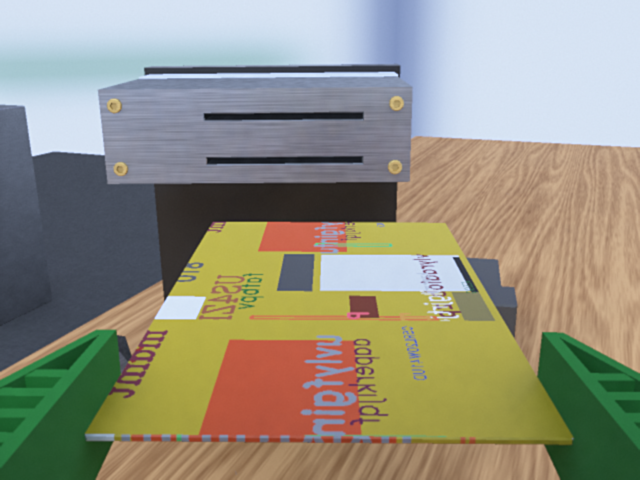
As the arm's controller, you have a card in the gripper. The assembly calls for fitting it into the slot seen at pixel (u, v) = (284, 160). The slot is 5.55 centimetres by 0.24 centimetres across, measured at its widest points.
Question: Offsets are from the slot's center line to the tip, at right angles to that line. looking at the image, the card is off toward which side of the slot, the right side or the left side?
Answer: the right side

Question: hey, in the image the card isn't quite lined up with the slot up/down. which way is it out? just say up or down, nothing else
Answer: up
